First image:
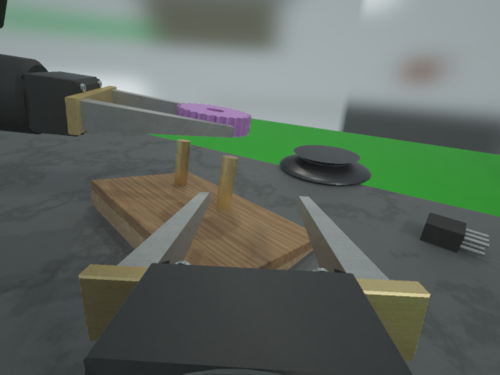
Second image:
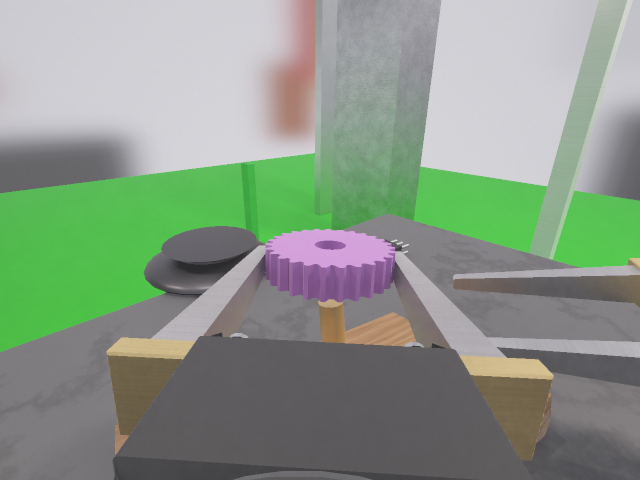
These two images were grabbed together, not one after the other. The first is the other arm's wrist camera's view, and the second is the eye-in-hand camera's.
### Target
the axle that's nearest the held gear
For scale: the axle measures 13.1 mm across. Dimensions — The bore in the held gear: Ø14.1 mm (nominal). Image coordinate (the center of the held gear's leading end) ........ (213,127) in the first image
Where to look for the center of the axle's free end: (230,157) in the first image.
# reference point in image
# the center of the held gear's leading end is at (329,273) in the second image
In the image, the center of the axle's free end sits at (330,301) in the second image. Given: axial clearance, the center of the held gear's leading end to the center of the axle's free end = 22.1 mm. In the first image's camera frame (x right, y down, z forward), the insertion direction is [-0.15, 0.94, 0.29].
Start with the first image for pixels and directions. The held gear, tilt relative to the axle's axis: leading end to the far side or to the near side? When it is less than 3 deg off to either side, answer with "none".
Far side

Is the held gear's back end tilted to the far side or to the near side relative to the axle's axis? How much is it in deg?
Near side, 6 deg

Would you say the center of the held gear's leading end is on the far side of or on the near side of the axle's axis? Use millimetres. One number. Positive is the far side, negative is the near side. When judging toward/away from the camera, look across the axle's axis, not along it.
-3.1

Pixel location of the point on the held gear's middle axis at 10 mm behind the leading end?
(214,115)

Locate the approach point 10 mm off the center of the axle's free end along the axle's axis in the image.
(231,145)

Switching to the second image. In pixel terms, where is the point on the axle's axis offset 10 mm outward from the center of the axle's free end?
(329,284)

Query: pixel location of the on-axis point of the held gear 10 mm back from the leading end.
(329,253)

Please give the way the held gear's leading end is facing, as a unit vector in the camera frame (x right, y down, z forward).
[-0.03, 0.96, 0.27]

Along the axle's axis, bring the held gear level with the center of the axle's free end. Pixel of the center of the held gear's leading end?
(332,317)

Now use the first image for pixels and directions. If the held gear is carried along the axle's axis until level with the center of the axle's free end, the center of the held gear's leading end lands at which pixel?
(210,155)

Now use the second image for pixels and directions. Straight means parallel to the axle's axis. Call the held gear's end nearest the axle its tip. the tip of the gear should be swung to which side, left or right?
right
